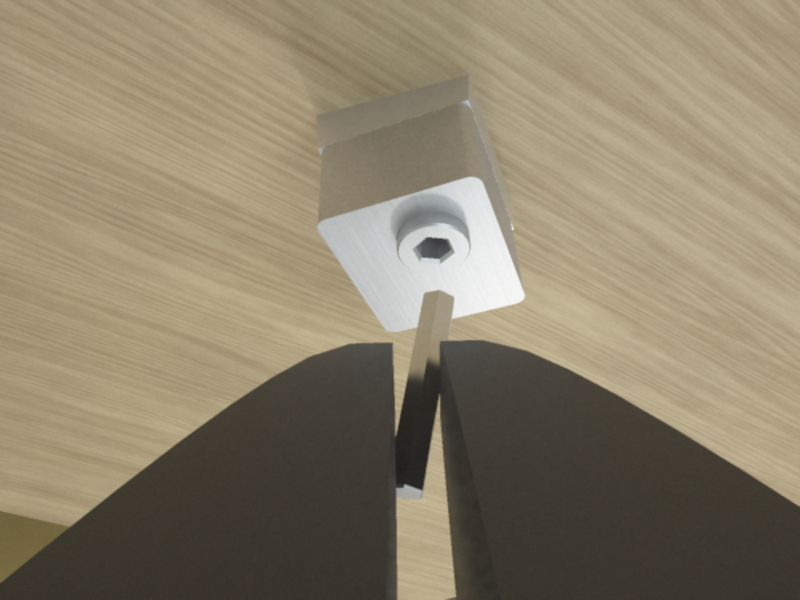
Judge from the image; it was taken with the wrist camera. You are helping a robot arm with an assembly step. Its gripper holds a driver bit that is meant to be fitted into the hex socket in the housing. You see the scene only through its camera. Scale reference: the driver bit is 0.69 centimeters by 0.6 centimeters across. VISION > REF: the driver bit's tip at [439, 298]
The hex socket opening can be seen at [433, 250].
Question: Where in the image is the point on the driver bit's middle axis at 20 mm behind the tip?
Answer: [422, 389]
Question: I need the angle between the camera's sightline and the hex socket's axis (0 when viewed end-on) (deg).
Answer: 48
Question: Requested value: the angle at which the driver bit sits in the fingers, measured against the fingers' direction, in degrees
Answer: 36
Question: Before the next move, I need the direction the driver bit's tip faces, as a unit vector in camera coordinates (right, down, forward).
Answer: [0.18, -0.82, 0.55]
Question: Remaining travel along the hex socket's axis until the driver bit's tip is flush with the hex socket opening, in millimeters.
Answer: 13 mm
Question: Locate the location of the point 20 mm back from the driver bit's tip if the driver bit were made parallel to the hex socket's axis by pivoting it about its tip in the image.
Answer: [446, 387]
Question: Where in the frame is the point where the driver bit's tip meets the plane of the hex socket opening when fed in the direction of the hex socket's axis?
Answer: [435, 248]
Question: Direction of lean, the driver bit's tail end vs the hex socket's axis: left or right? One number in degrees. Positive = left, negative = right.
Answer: 12
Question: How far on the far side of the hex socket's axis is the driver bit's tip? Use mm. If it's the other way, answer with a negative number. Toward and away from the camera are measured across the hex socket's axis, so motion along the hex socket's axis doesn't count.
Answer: -1
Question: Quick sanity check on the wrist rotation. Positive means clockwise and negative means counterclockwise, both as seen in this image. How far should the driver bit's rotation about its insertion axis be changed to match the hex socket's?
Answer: -19°
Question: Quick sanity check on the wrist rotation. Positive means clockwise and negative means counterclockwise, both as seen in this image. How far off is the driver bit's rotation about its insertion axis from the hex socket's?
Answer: 19°
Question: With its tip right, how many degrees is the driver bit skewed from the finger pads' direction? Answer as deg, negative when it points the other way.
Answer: 11
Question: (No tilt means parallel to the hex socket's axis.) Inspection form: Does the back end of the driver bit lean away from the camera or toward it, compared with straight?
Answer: The back end leans 3° away from the camera.
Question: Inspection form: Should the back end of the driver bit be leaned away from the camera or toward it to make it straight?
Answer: The back end should be leaned 3° toward the camera.
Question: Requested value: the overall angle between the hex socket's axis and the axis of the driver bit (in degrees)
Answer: 13
